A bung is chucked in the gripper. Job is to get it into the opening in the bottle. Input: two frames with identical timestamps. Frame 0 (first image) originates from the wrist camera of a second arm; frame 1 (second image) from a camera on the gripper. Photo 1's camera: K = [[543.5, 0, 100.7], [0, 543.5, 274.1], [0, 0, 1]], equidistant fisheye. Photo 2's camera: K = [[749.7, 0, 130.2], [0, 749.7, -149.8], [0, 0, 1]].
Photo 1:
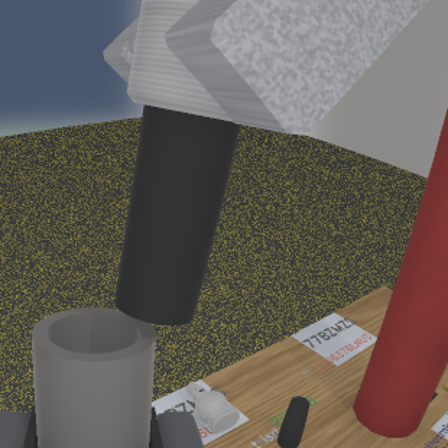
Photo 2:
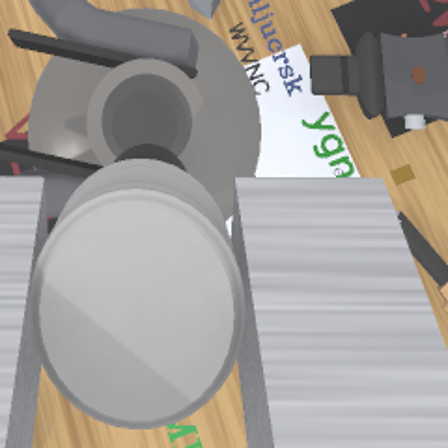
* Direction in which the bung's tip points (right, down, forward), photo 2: [0.04, 0.22, 0.98]
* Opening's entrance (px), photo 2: (146, 120)
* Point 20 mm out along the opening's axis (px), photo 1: (94, 182)

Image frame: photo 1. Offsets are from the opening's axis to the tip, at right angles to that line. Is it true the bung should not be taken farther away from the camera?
Yes

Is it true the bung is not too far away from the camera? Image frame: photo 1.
No
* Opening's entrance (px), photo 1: (93, 331)
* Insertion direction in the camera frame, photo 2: [0.01, 0.36, 0.93]
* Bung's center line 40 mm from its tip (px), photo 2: (136, 304)
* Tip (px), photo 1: (154, 307)
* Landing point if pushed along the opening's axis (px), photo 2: (147, 187)
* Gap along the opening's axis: 2.8 mm
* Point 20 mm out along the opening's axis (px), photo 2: (148, 117)

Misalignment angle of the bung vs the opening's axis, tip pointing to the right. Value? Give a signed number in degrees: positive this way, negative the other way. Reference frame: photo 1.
-9

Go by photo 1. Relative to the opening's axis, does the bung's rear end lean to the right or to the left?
Right
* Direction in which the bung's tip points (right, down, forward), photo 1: [-0.16, 0.93, 0.34]
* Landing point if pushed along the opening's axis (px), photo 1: (153, 326)
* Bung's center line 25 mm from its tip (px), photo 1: (191, 121)
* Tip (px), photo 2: (147, 189)

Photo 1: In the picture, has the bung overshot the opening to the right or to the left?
It has overshot to the right.

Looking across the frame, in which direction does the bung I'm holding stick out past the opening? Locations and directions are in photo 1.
To the right.
